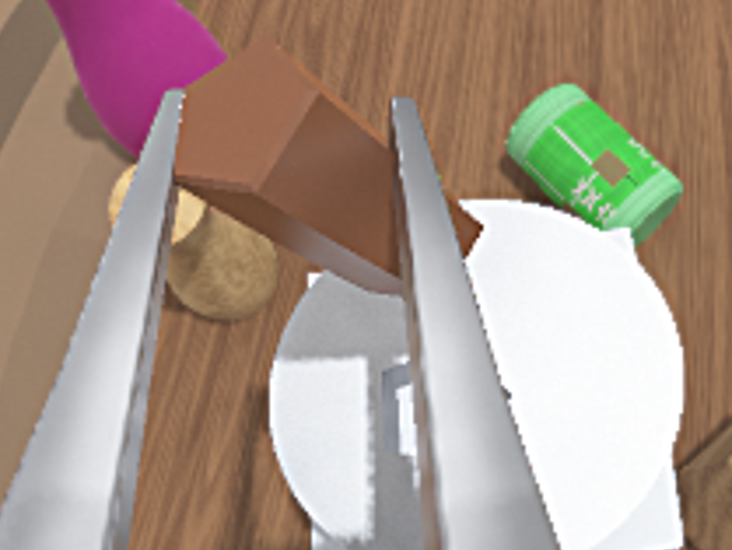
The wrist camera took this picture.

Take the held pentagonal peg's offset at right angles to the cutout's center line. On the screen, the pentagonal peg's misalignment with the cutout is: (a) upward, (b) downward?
(a) upward
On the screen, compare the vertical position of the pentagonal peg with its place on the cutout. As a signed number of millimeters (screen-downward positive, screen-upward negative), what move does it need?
+23.1 mm
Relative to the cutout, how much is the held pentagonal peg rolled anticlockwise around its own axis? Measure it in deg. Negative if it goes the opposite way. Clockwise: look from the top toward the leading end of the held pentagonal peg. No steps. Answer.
-1.7
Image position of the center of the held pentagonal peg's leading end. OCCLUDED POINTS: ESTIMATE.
(420, 244)
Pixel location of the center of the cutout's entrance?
(440, 404)
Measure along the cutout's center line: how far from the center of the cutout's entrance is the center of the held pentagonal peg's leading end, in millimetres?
Unclear when looking along the axis: probably 32 to 51 mm. A look from the side would help.
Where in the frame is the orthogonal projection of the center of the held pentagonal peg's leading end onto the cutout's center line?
(419, 374)
